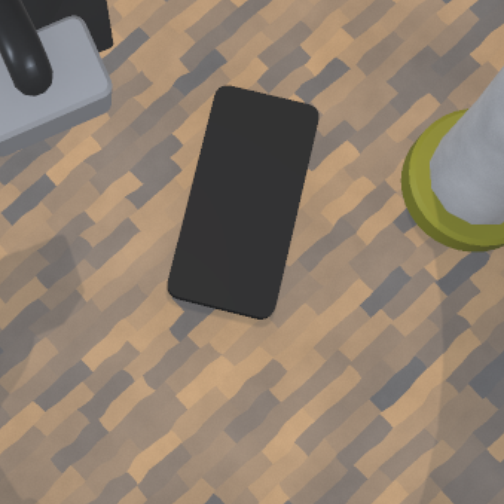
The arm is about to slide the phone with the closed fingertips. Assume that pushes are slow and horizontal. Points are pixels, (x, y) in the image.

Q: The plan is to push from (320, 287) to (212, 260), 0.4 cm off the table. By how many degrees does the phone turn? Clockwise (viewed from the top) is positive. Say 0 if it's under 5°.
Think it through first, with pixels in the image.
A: In the image, it goes mostly left.
The center of mass is at (243, 200).
The push's line passes below the center of mass.
Pushing left, below the center of mass, turns it clockwise.
Answer: 32
